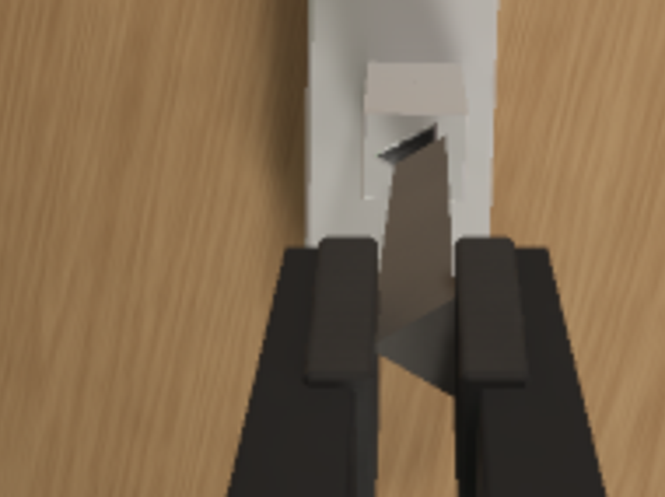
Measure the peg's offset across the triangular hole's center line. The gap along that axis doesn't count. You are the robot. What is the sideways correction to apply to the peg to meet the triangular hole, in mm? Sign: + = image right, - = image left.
-2 mm
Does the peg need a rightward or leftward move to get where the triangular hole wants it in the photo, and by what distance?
Leftward, 2 mm
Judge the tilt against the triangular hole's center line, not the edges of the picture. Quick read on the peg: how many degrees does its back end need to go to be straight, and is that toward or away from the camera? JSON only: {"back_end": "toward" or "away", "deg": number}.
{"back_end": "away", "deg": 10}
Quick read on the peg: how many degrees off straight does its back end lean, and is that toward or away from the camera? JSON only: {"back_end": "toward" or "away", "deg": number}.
{"back_end": "toward", "deg": 10}
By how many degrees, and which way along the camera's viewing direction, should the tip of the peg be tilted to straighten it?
10° toward the camera
